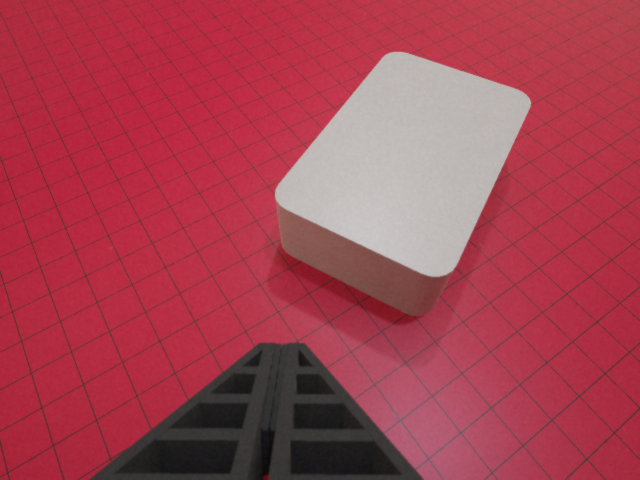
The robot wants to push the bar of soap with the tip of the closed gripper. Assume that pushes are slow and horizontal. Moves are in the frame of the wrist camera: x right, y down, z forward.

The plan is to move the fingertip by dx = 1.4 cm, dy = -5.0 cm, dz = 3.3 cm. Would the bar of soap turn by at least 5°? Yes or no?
Yes
